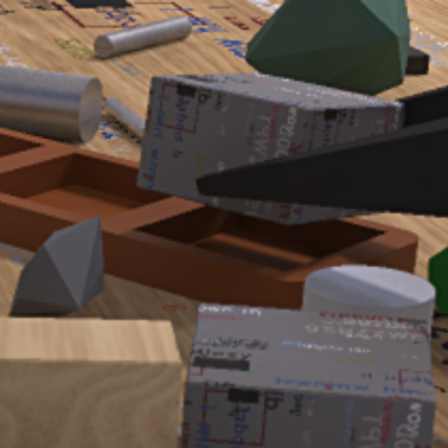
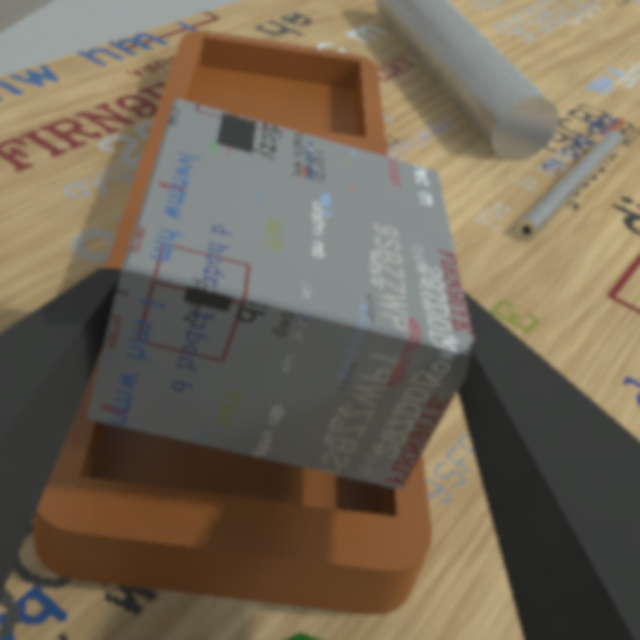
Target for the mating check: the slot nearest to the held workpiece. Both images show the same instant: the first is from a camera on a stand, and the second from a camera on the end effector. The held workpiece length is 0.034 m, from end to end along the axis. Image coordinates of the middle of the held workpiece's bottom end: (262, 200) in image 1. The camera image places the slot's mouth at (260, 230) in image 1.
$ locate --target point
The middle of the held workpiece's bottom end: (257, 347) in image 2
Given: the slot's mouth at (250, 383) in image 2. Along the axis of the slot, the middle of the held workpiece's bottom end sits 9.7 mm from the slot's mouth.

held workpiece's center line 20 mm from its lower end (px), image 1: (272, 136)
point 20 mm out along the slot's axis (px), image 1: (266, 168)
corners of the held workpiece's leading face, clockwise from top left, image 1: (139, 187), (240, 178), (384, 213), (287, 225)
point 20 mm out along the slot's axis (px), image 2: (264, 309)
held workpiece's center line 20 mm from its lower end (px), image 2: (285, 271)
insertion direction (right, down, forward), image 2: [-0.15, 0.80, 0.58]
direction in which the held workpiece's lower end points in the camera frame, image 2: [-0.28, 0.78, 0.56]
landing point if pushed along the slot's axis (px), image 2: (250, 382)
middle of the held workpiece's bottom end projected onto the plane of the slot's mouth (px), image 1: (259, 230)

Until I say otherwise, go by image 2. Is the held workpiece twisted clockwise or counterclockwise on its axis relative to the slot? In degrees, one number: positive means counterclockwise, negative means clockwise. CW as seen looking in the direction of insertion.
0

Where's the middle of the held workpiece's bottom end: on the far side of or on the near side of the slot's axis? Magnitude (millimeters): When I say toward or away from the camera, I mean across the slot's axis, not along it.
0.3 mm to the far side
